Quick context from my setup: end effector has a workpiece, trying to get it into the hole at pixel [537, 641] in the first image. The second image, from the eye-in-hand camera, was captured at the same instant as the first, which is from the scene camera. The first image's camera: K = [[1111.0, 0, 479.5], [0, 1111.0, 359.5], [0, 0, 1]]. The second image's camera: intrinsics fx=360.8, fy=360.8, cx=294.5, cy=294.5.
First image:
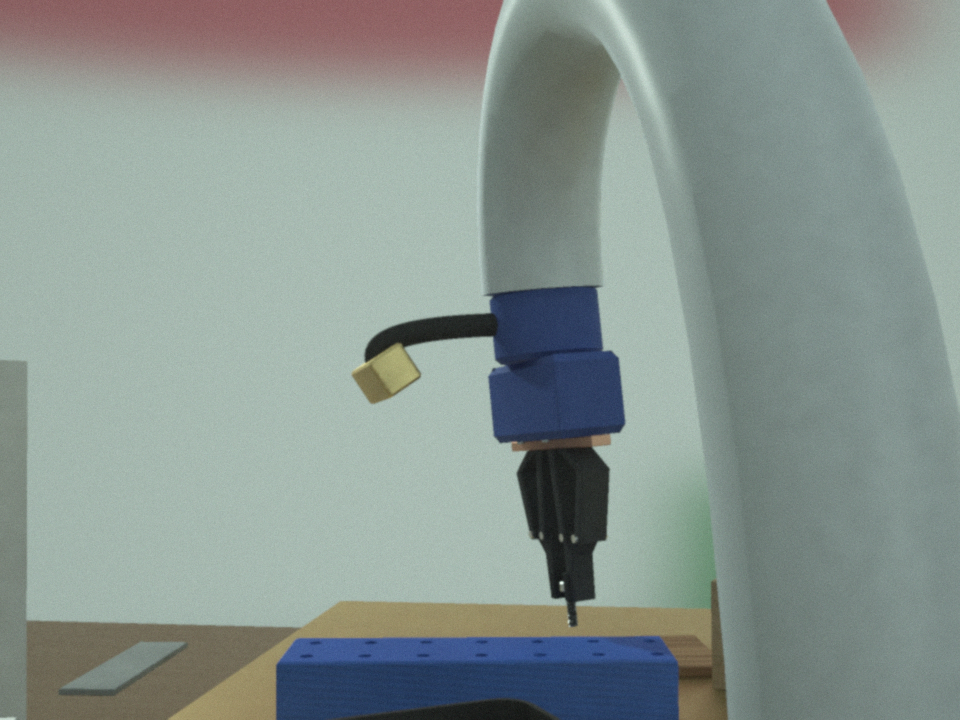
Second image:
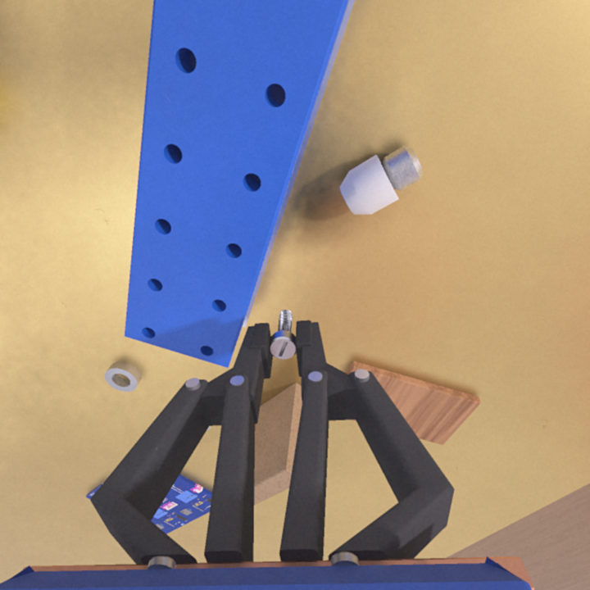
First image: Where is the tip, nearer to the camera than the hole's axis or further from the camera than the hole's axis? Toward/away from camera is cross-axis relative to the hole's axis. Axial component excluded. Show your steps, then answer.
The first image: tip at (573, 626), hole at (537, 641)
The second image: tip at (285, 314), hole at (233, 250)
Let g be the gap along the axis, d the offset away from the first image's camera, and s the offset to the right in the first image
s ≈ 20.5 mm
In the first image it looks 8.8 mm out along the axis: 0.98 g + 0.22 d = 8.8
In the second image it looks 34.7 mm across the axis (right is positive): 0.99 d + 0.13 s = 34.7
Solving: g = 1.7 mm, d = 32.4 mm
=> further
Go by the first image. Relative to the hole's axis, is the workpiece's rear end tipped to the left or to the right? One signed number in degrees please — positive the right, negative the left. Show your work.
Tip at (573, 626)
10 mm back along its center line: (571, 608)
If it were straight, that would be at (573, 609)
The difference has a component of 1.5 px to the left
At about 1.72 px/mm, that's 1.5 / 1.72 = 0.9 mm
Its rear end leans asin(0.9 / 10) = 5° that way, so its tip points to the right
=> -5
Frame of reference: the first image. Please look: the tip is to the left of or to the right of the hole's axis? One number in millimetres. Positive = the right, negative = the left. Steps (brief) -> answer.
Tip at (573, 626), hole at (537, 641)
Gap along the axis ≈ 1.8 mm
Pushed straight in, it lands at (573, 629)
Its miss has a component of 36.0 px to the right
Scale that way ≈ 1.76 px/mm
Offset = 36.0 / 1.76 = 20.5 mm
=> 20.5
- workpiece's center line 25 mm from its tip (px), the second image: (283, 347)
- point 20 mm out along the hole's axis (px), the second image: (221, 273)
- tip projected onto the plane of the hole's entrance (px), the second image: (286, 312)
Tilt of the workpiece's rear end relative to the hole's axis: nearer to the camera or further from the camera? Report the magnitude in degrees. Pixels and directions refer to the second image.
nearer, 5°
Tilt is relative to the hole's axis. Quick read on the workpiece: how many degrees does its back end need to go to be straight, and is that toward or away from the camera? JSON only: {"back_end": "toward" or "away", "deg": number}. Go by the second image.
{"back_end": "away", "deg": 5}
